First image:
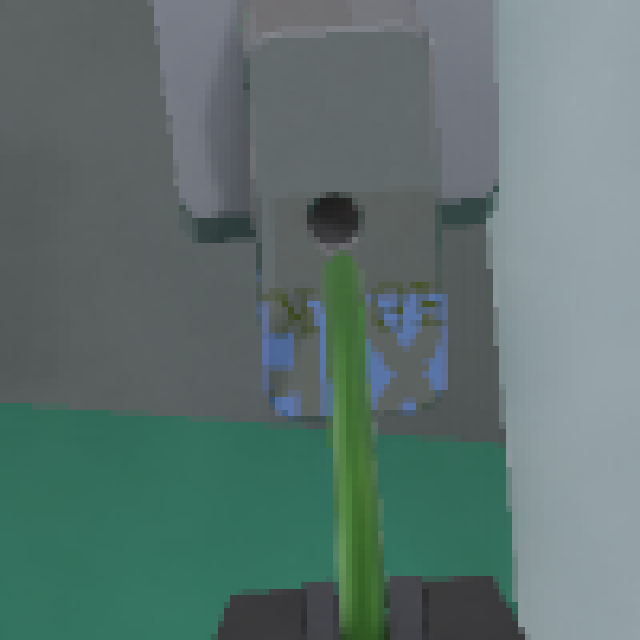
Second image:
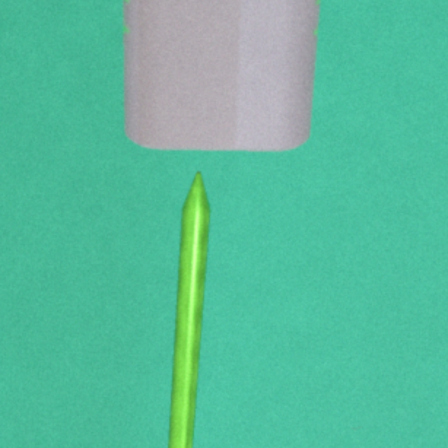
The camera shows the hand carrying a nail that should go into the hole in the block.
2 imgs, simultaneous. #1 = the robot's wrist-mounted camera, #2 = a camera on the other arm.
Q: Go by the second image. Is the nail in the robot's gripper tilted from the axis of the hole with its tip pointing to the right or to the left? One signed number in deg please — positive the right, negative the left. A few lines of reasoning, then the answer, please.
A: Tip at [198, 172]
30 mm back along its center line: [183, 398]
If it were straight, that would be at [193, 408]
The difference has a component of 9.7 px to the left
At about 9.05 px/mm, that's 9.7 / 9.05 = 1.1 mm
Its tail end leans asin(1.1 / 30) = 2° that way, so its tip points to the right
Answer: +2
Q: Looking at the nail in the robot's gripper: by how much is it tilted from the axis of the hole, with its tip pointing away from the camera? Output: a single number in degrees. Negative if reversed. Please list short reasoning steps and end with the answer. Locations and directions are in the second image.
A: Tip at [198, 172]
30 mm back along its center line: [183, 398]
If it were straight, that would be at [193, 408]
The difference has a component of 9.7 px further from the camera
At about 6.22 px/mm, that's 9.7 / 6.22 = 1.6 mm
Its tail end leans asin(1.6 / 30) = 3° that way, so its tip points nearer to the camera
Answer: -3
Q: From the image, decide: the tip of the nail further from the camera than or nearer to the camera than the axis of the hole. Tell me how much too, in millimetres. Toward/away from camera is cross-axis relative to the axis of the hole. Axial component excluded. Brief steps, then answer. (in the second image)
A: The second image: tip at [198, 172], hole at [201, 67]
The first image: tip at [340, 251], hole at [334, 222]
Let g be the gap along the axis, d the offset away from the second image's camera, and s the offset to the right in the second image
s ≈ 0.0 mm
In the second image it looks 10.2 mm out along the axis: 0.91 g - 0.42 d = 10.2
In the first image it looks 2.3 mm out along the axis: 0.33 g + 0.94 d + 0.08 s = 2.3
Solving: g = 10.6 mm, d = -1.3 mm
Answer: 1.3 mm nearer
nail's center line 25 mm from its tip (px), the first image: [349, 391]
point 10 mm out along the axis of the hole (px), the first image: [341, 263]
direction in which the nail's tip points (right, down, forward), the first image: [-0.07, -0.41, 0.91]
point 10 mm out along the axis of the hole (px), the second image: [199, 160]
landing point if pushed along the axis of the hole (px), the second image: [201, 73]
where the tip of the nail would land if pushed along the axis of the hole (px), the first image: [332, 208]
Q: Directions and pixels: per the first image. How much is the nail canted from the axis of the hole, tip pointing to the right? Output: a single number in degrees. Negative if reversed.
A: +2
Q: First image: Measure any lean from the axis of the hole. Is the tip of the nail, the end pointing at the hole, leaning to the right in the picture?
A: Yes
